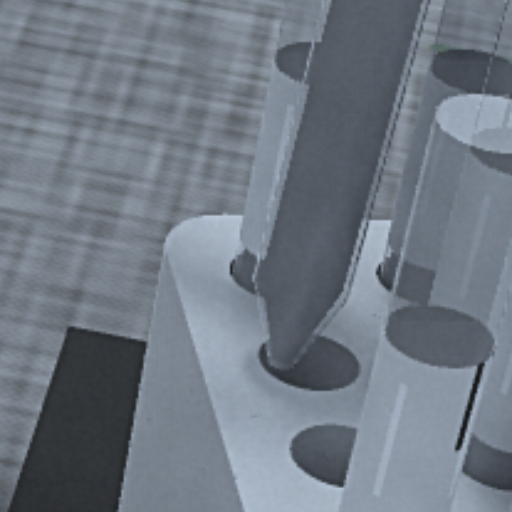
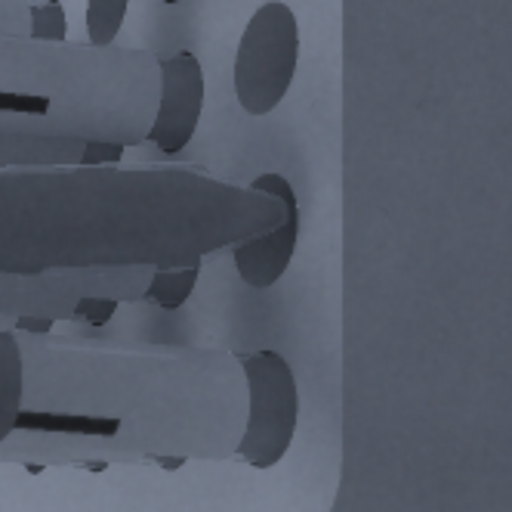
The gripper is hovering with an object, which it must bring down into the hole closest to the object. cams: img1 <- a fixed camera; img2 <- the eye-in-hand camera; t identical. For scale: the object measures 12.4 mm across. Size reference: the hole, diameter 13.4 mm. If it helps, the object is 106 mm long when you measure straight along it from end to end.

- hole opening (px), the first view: (309, 361)
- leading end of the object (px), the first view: (280, 364)
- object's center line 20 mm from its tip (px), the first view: (317, 223)
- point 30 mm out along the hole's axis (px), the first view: (354, 159)
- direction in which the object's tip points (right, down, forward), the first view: [-0.17, 0.84, 0.52]
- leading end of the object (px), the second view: (282, 212)
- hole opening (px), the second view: (264, 230)
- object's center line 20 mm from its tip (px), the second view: (111, 218)
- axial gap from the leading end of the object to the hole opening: 0.4 mm
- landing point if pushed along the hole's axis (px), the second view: (285, 212)
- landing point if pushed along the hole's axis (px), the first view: (279, 366)

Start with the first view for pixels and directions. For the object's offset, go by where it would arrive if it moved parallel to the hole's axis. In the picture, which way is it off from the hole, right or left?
left

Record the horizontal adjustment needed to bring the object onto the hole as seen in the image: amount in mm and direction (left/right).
3.6 mm right

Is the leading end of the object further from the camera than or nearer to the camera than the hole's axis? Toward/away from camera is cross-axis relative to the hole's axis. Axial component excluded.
nearer

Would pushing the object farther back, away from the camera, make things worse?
No

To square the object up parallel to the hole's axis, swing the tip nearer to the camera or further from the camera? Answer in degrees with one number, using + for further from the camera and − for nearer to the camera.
8

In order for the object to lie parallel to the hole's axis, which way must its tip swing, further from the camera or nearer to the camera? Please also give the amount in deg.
8 degrees further

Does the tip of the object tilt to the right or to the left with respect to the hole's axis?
left

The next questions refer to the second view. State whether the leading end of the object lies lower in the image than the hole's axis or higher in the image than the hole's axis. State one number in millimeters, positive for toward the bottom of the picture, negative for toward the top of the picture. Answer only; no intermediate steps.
-2.3

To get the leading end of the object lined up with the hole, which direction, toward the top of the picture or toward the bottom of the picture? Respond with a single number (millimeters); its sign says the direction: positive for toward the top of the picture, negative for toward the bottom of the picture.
-2.3
